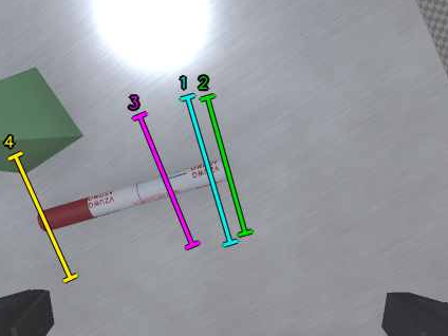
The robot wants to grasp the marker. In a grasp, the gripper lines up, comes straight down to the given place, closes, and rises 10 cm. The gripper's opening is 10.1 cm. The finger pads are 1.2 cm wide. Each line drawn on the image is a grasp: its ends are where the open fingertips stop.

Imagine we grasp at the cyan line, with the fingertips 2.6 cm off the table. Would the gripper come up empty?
Yes.
